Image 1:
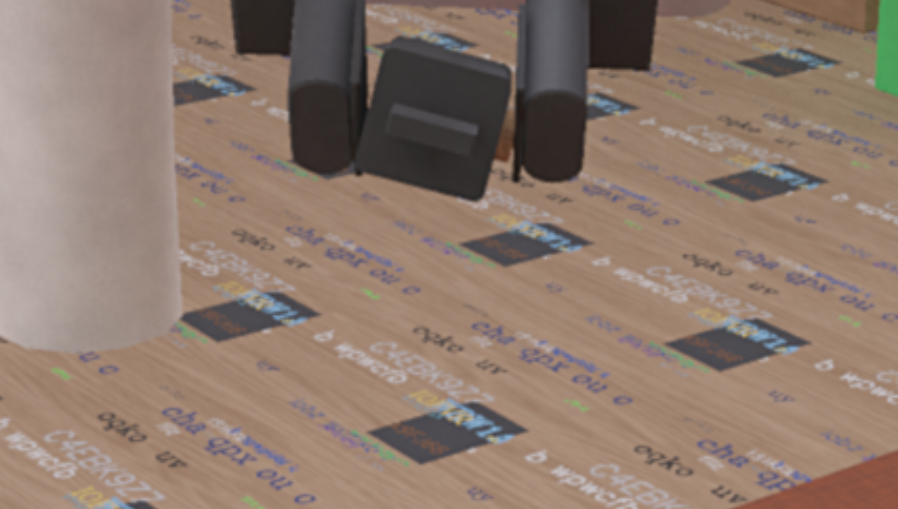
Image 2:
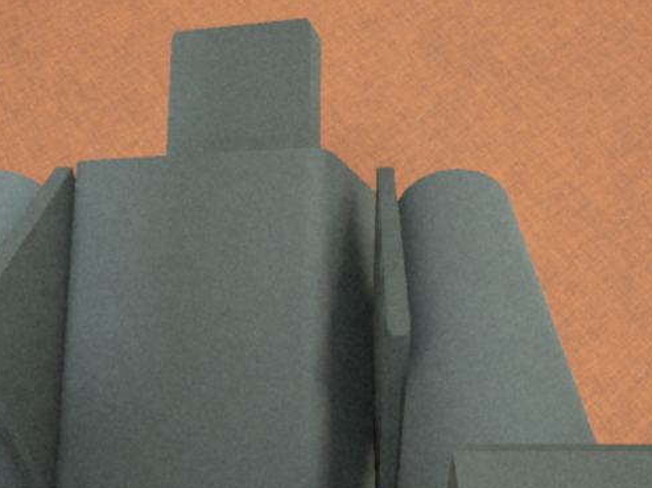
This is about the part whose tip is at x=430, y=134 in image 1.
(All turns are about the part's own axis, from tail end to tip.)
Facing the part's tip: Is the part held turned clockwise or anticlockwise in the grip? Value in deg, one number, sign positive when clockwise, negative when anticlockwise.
+13
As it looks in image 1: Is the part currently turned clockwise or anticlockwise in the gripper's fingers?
Clockwise
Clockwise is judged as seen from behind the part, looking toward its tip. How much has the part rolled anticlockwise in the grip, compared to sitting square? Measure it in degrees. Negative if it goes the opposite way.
+13
